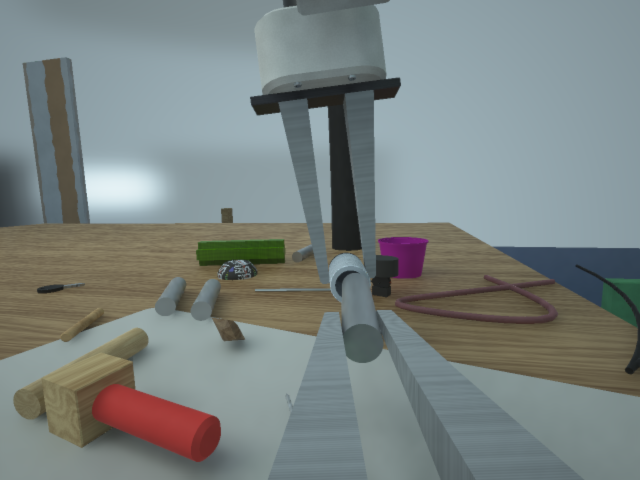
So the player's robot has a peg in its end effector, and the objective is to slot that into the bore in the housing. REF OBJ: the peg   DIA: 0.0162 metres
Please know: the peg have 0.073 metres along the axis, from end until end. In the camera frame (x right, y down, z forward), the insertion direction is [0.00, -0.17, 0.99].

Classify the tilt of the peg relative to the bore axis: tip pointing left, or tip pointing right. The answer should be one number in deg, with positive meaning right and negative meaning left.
+4

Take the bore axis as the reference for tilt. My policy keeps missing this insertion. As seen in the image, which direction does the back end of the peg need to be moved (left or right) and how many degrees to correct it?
Right, 4 degrees

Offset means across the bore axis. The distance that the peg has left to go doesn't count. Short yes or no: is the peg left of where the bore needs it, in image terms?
No

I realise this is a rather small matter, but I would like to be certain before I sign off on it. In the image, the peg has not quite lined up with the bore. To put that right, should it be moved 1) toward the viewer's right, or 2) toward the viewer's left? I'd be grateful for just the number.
2

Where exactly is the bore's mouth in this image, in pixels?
(350,285)

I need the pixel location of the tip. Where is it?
(355,285)

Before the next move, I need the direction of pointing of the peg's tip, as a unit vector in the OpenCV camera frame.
[0.07, -0.17, 0.98]

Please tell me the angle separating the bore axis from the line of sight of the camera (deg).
18 deg

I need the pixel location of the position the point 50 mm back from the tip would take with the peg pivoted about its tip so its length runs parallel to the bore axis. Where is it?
(366,319)

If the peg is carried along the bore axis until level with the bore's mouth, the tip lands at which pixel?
(355,284)
